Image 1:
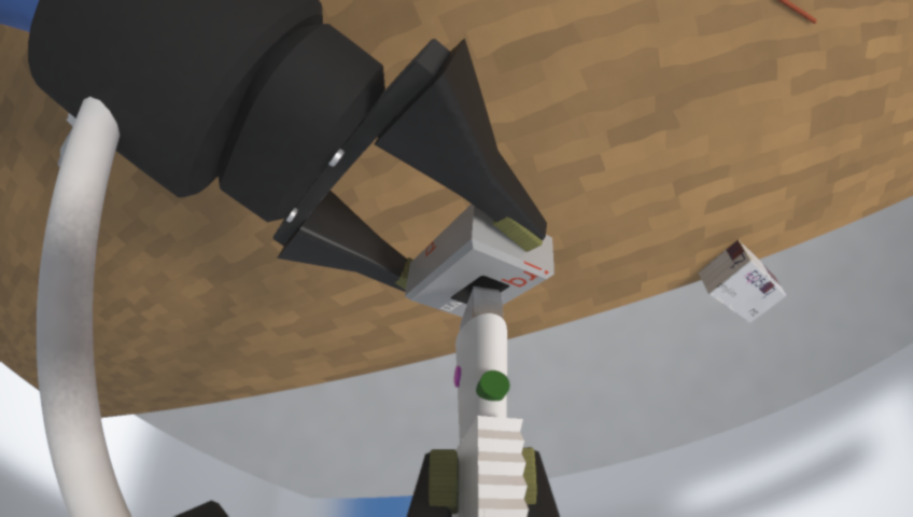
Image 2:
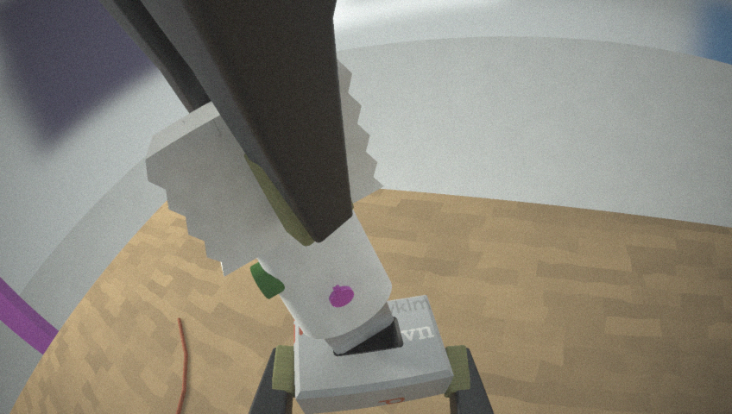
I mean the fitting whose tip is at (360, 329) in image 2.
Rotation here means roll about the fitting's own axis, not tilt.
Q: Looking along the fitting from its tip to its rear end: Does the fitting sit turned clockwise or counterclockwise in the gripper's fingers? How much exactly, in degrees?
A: Counterclockwise, 15°
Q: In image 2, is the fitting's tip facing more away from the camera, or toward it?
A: Away
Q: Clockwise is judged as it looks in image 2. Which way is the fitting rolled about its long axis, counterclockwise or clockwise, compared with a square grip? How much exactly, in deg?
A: Clockwise, 15°
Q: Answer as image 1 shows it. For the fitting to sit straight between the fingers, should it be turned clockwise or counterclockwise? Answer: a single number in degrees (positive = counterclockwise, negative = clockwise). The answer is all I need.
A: +15
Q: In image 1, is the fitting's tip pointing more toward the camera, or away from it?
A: Away
